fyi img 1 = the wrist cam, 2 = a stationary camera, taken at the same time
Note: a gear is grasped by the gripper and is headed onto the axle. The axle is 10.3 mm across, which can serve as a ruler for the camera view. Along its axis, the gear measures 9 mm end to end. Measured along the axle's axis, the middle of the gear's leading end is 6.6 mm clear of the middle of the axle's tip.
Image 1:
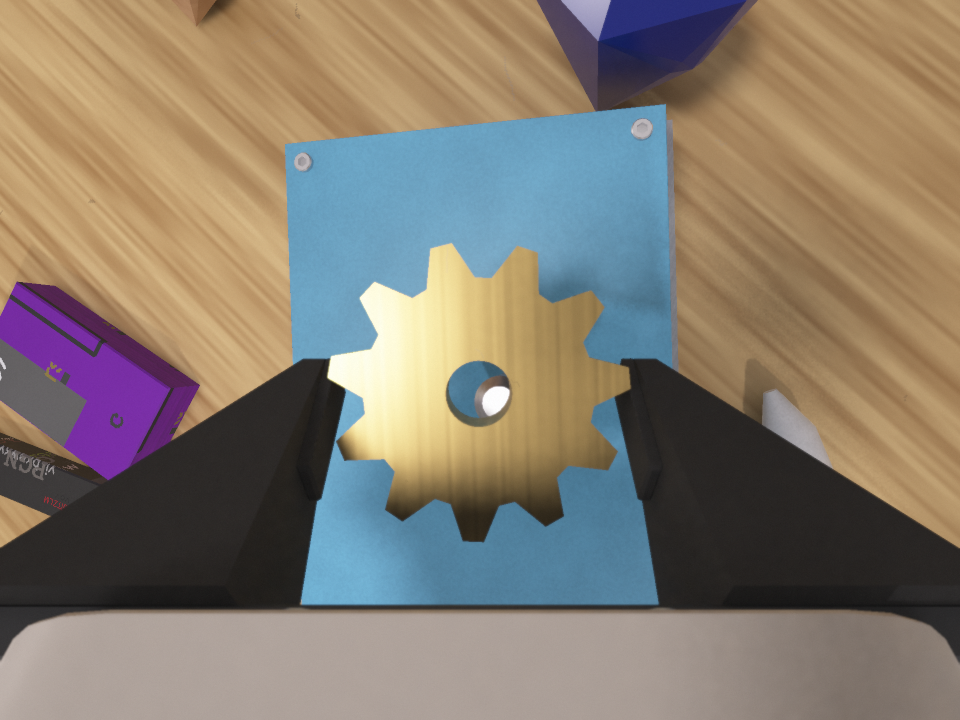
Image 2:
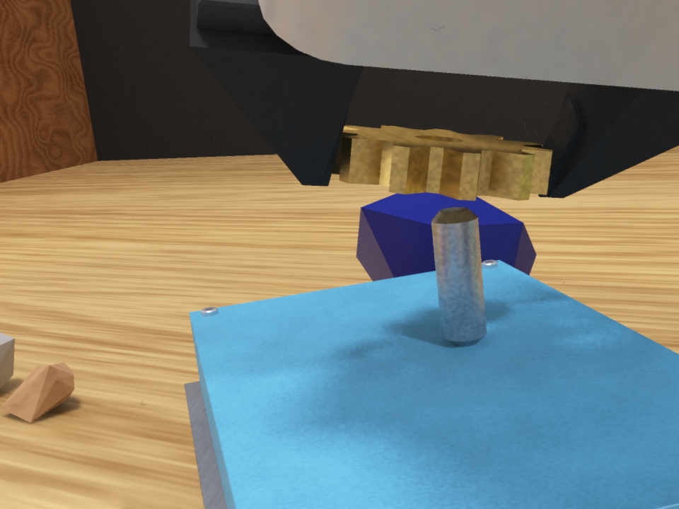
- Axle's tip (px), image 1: (499, 403)
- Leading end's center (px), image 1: (479, 387)
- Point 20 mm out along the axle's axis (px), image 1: (479, 416)
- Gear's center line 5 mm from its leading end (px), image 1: (478, 390)
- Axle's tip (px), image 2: (453, 209)
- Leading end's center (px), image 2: (435, 180)
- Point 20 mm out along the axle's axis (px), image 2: (446, 119)
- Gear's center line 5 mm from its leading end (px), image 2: (437, 158)
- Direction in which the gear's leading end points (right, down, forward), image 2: [-0.08, 0.97, 0.23]
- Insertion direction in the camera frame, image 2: [0.11, 0.97, 0.23]
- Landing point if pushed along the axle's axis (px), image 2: (437, 209)
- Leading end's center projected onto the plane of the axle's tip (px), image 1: (485, 385)

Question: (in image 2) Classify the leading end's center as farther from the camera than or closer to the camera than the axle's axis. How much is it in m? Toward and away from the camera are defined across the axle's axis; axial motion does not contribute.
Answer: Farther, 0.0025 m

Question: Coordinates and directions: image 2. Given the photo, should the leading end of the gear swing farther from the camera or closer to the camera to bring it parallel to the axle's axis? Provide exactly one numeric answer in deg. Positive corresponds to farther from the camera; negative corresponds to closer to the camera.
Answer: 1.0

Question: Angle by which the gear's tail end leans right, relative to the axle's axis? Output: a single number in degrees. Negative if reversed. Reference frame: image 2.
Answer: 10.9

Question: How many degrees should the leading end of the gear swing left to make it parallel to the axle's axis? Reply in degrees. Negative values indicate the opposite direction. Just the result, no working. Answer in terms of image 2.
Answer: -10.9
